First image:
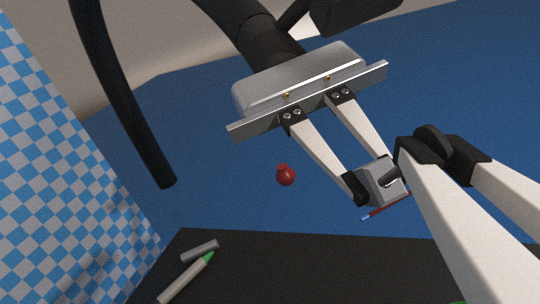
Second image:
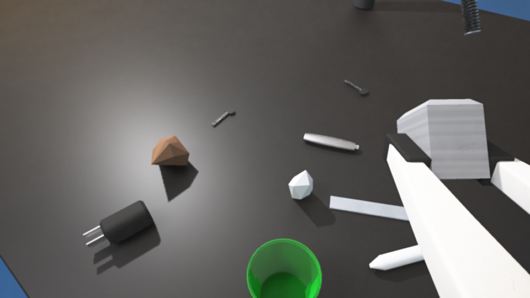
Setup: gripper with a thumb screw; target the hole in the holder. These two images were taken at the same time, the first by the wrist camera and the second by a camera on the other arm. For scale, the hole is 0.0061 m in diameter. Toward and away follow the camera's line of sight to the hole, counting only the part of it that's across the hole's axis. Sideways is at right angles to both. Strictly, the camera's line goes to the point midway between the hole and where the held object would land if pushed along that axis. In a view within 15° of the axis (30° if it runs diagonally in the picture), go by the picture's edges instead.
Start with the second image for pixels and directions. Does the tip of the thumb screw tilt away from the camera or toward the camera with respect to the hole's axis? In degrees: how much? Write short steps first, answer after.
Tip at (472, 33)
10 mm back along its center line: (469, 4)
If it were straight, that would be at (469, 6)
The difference has a component of 3.7 px toward the camera
At about 1.4 px/mm, that's 3.7 / 1.4 = 2.6 mm
Its rear end leans asin(2.6 / 10) = 15° that way, so its tip points away from the camera
Final answer: 15° away
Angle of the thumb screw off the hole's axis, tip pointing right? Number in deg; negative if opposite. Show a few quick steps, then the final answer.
Tip at (472, 33)
10 mm back along its center line: (469, 4)
If it were straight, that would be at (469, 6)
The difference has a component of 1.0 px left
At about 3.55 px/mm, that's 1.0 / 3.55 = 0.3 mm
Its rear end leans asin(0.3 / 10) = 2° that way, so its tip points right
Final answer: +2
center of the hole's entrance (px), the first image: (385, 182)
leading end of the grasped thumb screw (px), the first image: (382, 182)
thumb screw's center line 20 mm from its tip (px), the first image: (404, 166)
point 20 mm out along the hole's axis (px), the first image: (403, 180)
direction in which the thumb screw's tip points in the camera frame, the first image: [-0.13, 0.40, 0.91]
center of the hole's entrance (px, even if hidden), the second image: (437, 107)
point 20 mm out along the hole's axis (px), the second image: (433, 53)
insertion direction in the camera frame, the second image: [0.01, 0.99, -0.12]
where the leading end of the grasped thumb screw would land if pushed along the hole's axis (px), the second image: (479, 103)
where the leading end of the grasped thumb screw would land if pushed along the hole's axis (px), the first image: (363, 184)
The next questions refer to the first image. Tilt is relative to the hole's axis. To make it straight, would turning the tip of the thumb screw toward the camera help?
No
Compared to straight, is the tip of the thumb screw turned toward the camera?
Yes
